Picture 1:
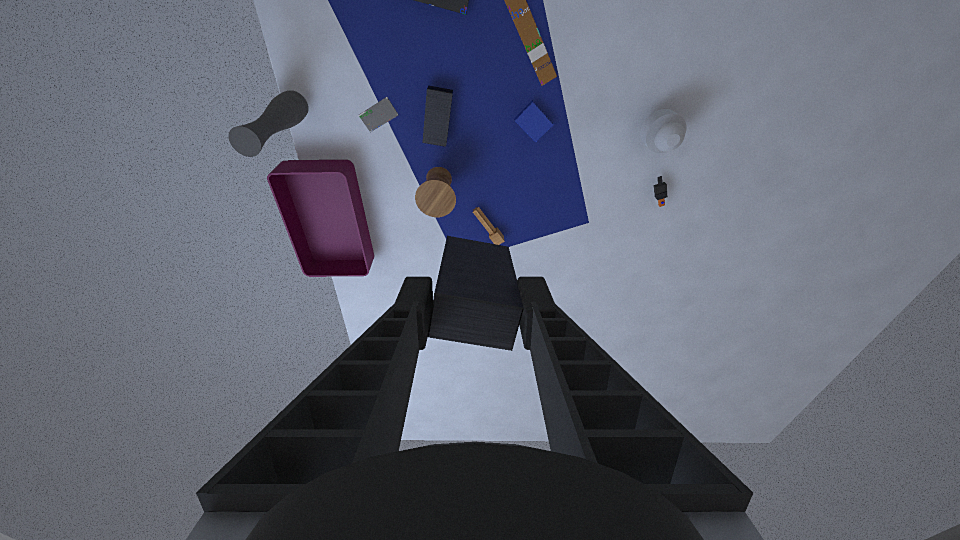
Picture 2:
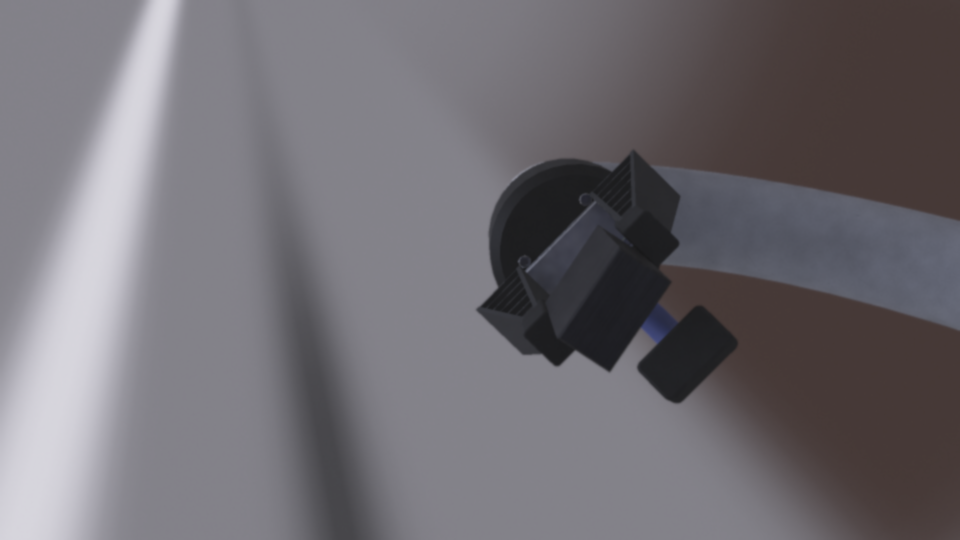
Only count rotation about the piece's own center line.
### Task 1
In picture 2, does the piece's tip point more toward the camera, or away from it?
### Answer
Toward

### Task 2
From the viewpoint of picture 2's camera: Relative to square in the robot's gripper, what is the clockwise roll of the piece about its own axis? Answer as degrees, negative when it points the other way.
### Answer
-10.7

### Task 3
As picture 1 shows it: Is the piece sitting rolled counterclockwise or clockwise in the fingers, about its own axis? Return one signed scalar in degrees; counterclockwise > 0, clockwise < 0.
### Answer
-10.7

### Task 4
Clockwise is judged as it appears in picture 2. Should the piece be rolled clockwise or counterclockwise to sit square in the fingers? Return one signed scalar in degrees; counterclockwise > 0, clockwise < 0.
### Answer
-10.7

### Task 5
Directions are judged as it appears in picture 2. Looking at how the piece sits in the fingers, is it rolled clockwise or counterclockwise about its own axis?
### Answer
Counterclockwise
